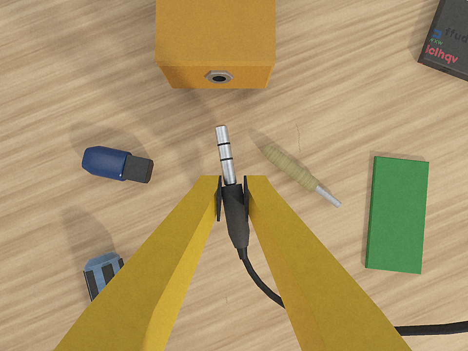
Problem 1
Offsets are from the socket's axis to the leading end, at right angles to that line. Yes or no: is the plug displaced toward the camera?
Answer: No

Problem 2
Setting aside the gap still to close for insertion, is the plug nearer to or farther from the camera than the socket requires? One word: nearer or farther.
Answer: farther

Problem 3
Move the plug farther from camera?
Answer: No

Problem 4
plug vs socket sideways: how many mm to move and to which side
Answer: 0.7 mm, left

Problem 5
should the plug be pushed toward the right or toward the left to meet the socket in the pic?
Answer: toward the left

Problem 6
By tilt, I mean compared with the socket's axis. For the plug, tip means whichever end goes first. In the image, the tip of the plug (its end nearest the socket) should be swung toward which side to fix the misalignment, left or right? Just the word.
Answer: right

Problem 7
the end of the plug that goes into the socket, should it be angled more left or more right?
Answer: right

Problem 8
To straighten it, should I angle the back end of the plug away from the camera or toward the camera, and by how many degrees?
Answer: Toward the camera, 2.3 degrees
